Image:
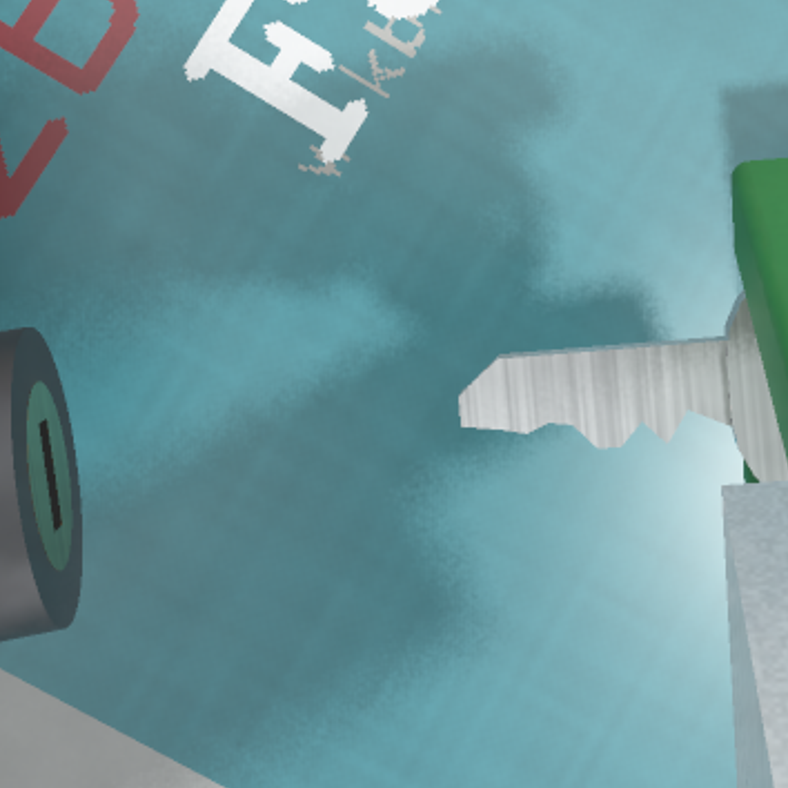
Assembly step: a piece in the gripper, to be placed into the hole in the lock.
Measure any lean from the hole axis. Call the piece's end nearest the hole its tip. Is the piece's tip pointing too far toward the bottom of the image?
No

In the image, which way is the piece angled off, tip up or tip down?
Tip up

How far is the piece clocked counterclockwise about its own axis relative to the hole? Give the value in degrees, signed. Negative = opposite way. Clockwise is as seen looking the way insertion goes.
2

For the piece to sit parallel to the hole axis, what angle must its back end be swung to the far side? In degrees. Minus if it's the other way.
13

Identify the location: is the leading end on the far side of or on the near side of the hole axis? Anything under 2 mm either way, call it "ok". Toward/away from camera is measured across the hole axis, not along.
ok

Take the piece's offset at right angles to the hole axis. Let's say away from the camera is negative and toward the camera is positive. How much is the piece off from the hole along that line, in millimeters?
+1.4 mm
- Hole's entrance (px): [49, 474]
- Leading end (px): [461, 408]
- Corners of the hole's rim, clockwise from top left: [38, 423], [46, 418], [61, 524], [53, 533]
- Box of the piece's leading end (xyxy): [458, 391, 465, 426]
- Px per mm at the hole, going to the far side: 3.0
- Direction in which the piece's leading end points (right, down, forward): [-0.99, 0.09, 0.05]

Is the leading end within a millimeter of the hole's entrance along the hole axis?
No
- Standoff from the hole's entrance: 29.0 mm
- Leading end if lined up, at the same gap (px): [458, 402]
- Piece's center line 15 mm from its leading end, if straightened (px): [658, 373]
